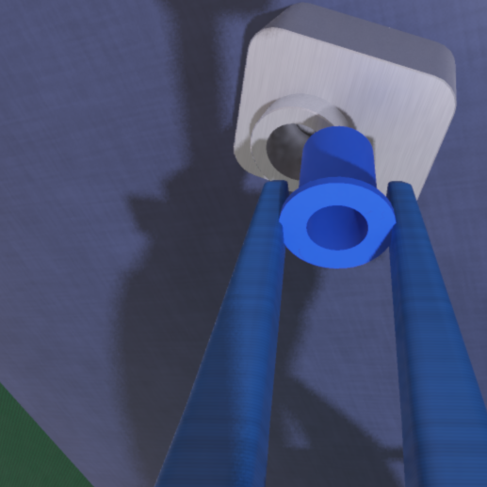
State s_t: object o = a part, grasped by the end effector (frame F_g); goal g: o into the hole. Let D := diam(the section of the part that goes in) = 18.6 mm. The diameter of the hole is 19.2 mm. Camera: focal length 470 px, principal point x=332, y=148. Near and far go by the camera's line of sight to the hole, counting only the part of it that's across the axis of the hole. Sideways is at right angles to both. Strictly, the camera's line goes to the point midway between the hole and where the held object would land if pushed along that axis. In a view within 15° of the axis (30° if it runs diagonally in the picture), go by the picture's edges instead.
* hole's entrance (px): x=297, y=153
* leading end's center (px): x=337, y=156
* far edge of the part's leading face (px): x=324, y=181
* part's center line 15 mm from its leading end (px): x=337, y=193
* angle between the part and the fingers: 13°
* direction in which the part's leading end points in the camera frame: [0.01, -0.57, 0.82]
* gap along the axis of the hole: 1.02 cm
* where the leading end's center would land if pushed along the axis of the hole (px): x=345, y=137
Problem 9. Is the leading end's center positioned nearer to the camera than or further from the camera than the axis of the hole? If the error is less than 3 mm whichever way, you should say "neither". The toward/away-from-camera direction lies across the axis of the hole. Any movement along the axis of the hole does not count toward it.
nearer
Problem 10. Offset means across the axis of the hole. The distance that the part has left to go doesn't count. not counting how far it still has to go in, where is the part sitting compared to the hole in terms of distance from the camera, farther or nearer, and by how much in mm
nearer, 11.6 mm
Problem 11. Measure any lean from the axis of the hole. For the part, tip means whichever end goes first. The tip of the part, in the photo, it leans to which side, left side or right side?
left
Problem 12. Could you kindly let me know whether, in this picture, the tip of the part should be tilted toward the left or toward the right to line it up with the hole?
The tip should be tilted toward the right.
